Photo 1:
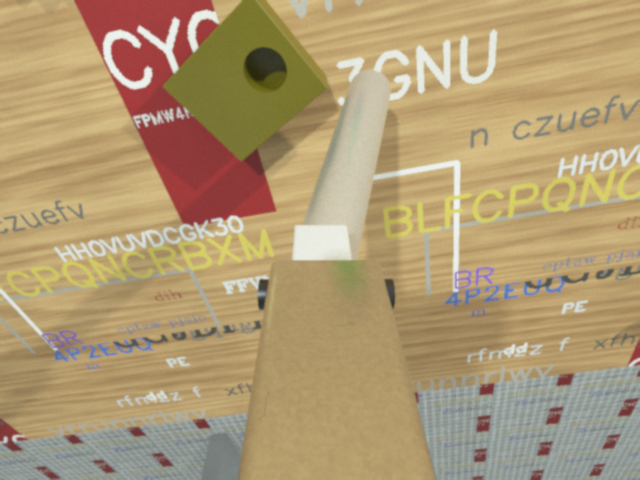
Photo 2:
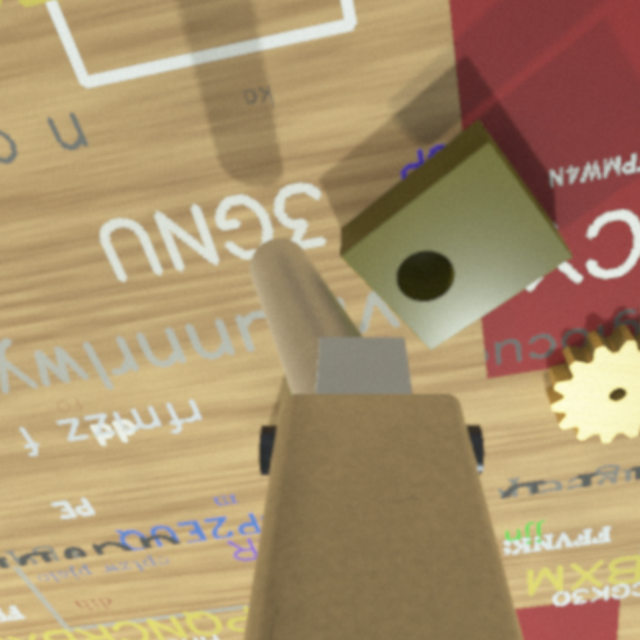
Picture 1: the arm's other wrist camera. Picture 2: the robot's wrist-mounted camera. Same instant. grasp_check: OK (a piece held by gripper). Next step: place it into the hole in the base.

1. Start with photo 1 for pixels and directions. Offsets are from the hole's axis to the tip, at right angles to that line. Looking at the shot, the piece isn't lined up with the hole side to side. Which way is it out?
Right
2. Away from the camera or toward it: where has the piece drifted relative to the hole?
Away from it
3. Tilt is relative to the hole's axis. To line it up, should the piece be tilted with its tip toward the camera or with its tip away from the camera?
Tilt it 12.1° with its tip away from the camera.
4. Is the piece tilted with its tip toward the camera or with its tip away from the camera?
It's tilted 12.1° with its tip toward the camera.
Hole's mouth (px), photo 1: (265,70)
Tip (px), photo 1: (369,90)
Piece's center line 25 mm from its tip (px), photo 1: (360,124)
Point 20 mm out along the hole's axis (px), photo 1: (260,85)
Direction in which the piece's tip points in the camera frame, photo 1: [0.22, -0.74, 0.63]
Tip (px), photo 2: (279,267)
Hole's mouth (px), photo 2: (425,276)
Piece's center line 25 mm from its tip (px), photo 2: (293,294)
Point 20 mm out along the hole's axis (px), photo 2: (432,313)
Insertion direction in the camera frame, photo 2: [-0.02, -0.60, 0.80]
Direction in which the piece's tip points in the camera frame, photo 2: [-0.25, -0.40, 0.88]
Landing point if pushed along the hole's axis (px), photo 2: (281,258)
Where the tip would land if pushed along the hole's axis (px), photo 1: (368,86)
